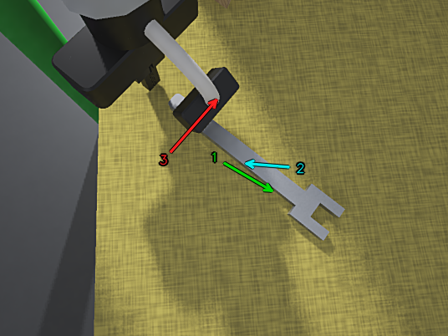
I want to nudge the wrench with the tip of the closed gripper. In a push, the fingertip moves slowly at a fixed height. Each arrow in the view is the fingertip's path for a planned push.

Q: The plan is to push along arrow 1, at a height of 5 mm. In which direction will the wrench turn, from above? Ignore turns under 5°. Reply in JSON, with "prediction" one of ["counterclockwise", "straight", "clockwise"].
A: {"prediction": "straight"}
